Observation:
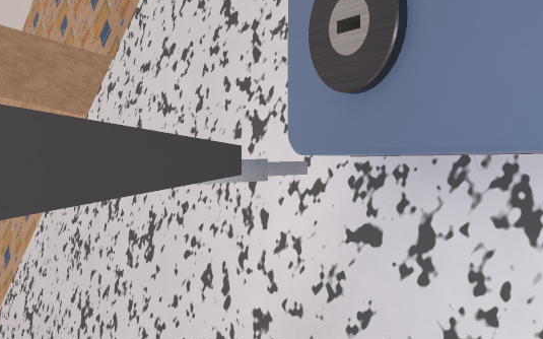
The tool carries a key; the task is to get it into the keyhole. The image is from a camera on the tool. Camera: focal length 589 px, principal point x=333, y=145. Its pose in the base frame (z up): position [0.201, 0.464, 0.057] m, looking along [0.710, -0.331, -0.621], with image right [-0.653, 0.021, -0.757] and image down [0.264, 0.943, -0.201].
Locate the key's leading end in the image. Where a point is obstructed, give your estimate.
x=302, y=167
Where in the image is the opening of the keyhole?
x=348, y=24
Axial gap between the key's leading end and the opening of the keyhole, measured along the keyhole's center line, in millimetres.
12.8 mm
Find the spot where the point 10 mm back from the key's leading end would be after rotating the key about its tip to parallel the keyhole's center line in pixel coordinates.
x=259, y=167
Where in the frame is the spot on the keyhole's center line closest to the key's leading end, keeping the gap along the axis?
x=300, y=14
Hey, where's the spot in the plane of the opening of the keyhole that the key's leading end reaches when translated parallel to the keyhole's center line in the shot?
x=350, y=167
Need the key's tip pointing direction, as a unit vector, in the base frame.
[0.20, -0.24, -0.95]
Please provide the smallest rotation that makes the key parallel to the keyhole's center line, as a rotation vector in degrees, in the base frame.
[4, 14, -3]
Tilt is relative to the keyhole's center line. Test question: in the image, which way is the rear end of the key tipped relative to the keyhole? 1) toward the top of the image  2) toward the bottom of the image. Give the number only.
1
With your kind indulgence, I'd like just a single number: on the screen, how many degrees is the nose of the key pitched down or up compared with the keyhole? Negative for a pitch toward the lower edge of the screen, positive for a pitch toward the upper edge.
-2°
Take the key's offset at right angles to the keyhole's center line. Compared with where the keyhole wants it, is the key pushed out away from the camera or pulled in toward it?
Pulled in
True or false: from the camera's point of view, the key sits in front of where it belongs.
True
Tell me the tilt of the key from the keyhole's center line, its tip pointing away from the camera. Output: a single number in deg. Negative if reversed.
15
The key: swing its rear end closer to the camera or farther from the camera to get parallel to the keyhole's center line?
Farther
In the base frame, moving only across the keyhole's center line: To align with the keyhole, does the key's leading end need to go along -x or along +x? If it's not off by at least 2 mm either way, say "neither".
-x
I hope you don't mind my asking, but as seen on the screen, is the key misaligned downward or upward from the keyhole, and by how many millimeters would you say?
Downward, 30.3 mm
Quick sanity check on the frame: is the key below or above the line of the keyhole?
Below
